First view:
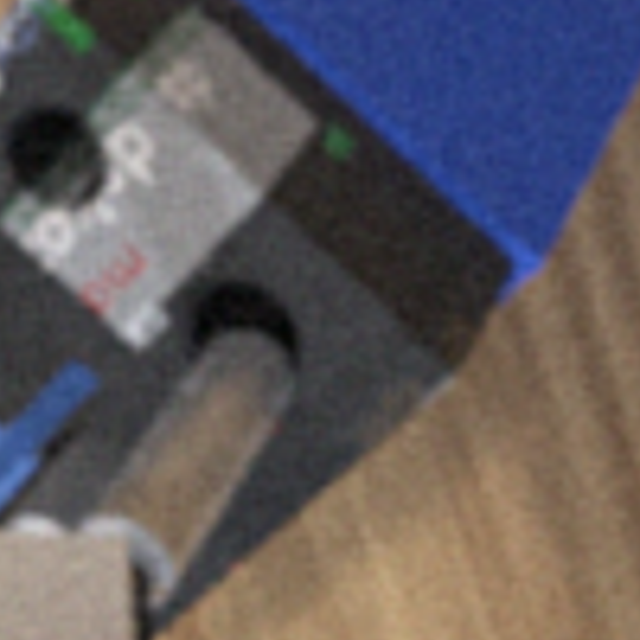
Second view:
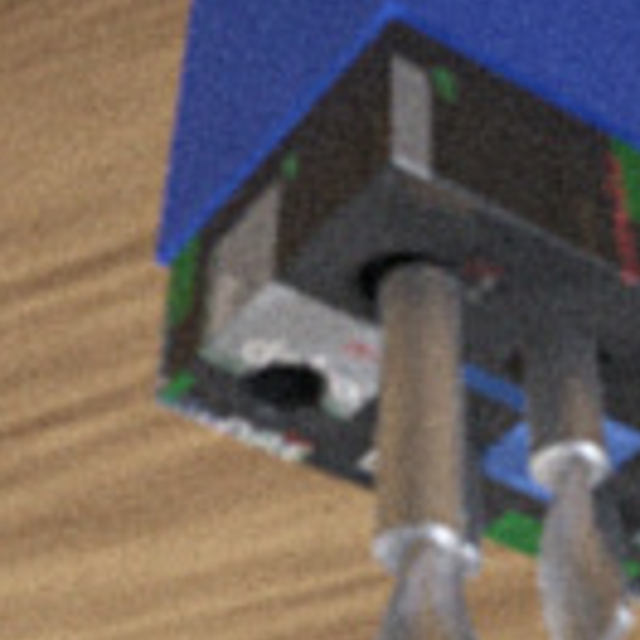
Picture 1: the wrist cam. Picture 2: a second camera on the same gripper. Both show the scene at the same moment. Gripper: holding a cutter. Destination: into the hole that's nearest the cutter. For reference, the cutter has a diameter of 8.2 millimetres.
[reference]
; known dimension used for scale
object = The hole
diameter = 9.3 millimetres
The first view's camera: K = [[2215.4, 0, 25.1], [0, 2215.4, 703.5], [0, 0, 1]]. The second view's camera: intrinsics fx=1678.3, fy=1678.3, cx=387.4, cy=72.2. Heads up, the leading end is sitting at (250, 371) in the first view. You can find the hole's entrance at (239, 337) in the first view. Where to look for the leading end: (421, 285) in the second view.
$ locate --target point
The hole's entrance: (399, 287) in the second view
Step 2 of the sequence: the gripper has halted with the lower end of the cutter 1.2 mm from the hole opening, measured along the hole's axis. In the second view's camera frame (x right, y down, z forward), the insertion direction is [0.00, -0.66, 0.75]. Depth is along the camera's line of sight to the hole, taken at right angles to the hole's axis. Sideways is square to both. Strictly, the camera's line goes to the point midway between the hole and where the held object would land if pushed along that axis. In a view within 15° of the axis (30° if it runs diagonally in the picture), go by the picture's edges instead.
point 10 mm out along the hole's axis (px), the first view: (200, 392)
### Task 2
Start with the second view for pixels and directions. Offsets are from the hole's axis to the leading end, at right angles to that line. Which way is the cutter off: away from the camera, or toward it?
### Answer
toward
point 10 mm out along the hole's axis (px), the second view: (399, 361)
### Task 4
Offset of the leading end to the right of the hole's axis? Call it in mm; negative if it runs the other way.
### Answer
2.2
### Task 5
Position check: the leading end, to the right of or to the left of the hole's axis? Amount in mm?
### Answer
right, 2.2 mm
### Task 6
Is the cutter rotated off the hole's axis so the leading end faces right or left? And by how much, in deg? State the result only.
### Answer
right, 1 degree
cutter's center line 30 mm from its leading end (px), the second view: (419, 530)
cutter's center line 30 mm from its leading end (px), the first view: (131, 550)
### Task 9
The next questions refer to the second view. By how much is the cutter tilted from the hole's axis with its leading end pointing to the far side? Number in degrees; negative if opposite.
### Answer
1
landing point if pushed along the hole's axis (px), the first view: (255, 364)
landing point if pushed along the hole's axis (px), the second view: (420, 277)
